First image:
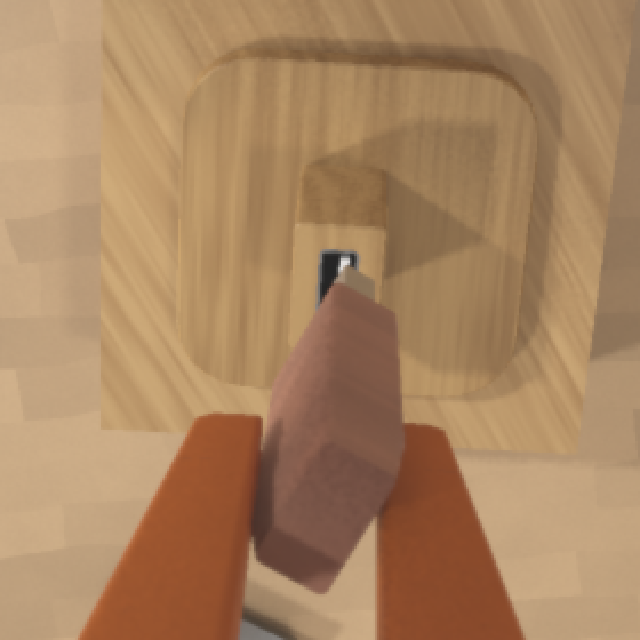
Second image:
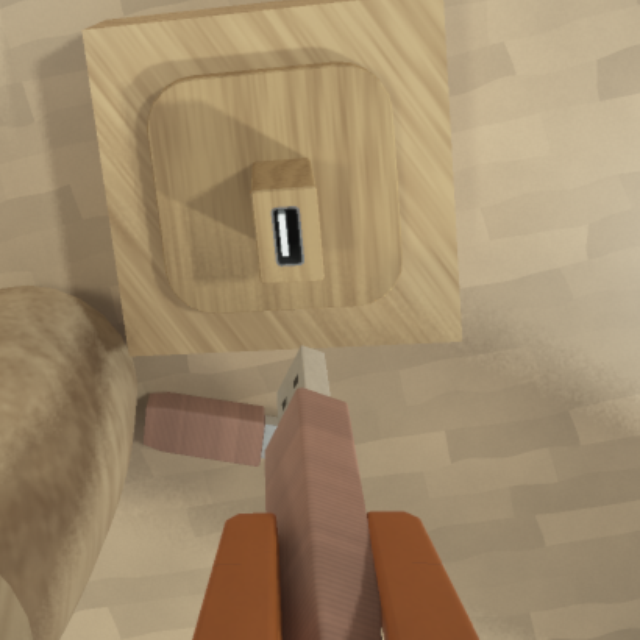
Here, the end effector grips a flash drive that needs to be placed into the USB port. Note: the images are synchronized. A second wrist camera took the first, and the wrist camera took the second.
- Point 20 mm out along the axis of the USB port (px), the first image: [333, 364]
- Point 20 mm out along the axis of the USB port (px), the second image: [291, 279]
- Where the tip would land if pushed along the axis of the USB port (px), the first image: [342, 208]

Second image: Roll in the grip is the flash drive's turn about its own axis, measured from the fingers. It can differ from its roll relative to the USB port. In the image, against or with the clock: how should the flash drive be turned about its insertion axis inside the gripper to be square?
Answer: against the clock

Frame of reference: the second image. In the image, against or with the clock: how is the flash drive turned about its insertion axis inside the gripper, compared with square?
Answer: with the clock

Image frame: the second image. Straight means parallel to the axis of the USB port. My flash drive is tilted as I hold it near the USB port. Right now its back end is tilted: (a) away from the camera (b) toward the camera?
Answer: a

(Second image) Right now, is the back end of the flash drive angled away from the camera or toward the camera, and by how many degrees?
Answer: Away from the camera, 9 degrees
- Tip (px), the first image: [337, 310]
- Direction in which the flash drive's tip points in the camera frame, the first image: [-0.01, -0.14, 0.99]
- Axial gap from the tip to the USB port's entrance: 29 mm
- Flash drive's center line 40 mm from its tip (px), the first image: [327, 470]

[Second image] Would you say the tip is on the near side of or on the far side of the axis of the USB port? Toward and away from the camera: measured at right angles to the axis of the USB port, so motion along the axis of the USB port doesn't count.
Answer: Far side

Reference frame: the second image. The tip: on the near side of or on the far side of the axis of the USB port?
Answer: Far side
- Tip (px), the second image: [300, 373]
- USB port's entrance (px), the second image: [287, 236]
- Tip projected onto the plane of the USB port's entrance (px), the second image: [293, 295]
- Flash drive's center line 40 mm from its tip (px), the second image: [321, 605]

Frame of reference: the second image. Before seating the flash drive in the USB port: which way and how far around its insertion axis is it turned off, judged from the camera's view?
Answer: clockwise 27°
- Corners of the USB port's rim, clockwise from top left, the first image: [322, 251], [356, 253], [351, 326], [318, 325]
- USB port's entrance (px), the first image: [337, 289]
